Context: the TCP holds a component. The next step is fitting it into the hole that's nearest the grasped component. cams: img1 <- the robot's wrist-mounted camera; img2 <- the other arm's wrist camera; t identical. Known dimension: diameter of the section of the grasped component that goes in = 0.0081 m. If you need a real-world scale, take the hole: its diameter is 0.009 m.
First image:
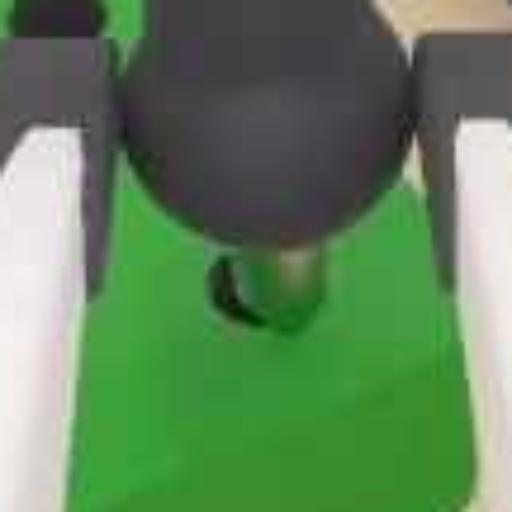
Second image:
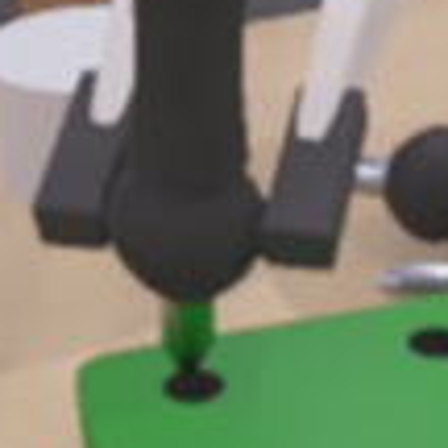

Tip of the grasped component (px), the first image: (290, 319)
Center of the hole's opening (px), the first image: (264, 283)
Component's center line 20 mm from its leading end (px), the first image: (271, 139)
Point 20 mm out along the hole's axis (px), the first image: (260, 103)
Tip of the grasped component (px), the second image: (187, 367)
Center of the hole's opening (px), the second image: (193, 385)
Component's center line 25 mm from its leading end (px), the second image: (188, 211)
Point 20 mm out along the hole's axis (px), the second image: (185, 261)
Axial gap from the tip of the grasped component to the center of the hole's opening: 0 mm
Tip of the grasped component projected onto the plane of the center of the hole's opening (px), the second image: (187, 369)
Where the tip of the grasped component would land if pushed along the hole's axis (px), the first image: (290, 322)
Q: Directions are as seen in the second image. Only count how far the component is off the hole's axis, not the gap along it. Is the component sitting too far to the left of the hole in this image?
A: Yes
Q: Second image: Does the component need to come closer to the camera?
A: Yes.
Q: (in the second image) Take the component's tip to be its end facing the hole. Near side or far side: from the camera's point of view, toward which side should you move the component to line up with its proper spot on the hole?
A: Near side
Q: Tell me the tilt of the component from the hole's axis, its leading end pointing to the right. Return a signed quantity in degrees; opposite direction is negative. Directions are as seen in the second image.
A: -4
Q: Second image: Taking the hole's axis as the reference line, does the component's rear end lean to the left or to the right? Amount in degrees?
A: 4° right
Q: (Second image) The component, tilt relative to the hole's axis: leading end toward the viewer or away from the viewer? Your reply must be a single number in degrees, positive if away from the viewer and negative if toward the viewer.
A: 1
